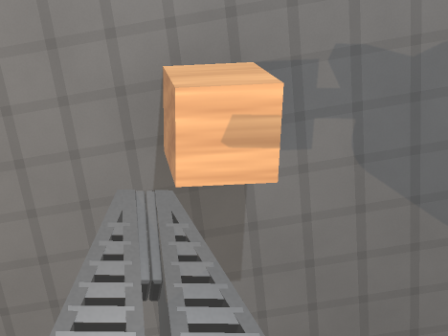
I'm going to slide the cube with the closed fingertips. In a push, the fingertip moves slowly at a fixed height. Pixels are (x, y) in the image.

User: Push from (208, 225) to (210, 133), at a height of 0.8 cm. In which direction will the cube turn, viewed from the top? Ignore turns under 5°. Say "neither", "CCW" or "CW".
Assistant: neither
